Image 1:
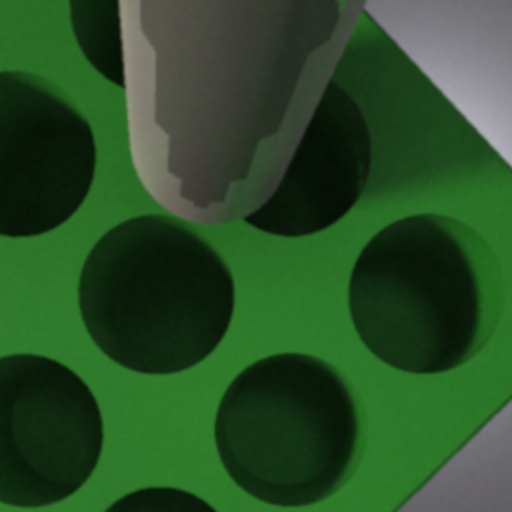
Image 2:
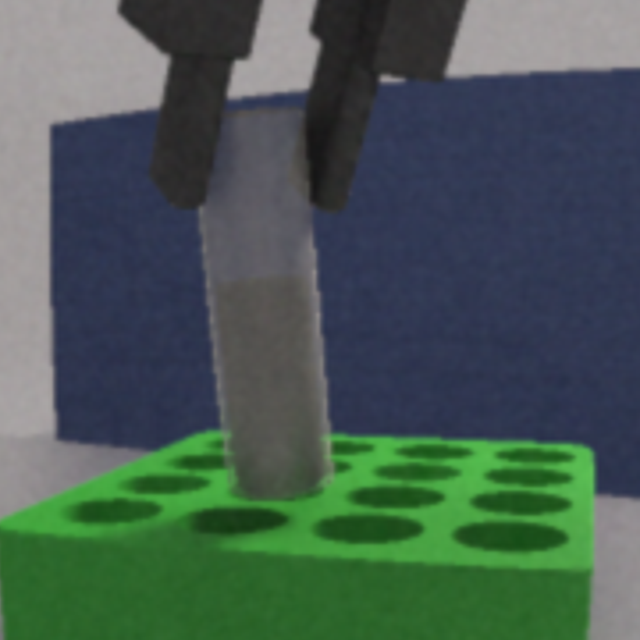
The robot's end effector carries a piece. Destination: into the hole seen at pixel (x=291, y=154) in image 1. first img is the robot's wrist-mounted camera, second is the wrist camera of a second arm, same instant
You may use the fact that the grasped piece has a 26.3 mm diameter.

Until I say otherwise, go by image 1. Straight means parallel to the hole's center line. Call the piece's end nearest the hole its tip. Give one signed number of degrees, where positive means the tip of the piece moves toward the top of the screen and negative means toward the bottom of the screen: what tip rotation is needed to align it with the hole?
3

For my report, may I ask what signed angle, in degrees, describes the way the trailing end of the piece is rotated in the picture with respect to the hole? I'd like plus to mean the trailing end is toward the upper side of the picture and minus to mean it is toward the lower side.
+3°

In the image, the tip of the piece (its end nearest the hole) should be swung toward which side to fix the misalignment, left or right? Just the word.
right

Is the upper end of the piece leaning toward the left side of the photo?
No

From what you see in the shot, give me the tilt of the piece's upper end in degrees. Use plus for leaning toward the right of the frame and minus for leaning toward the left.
7°

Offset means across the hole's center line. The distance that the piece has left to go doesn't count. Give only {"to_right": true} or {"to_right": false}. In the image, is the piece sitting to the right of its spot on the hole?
{"to_right": false}

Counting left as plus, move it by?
-13.9 mm

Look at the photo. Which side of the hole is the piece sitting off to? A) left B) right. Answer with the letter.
A
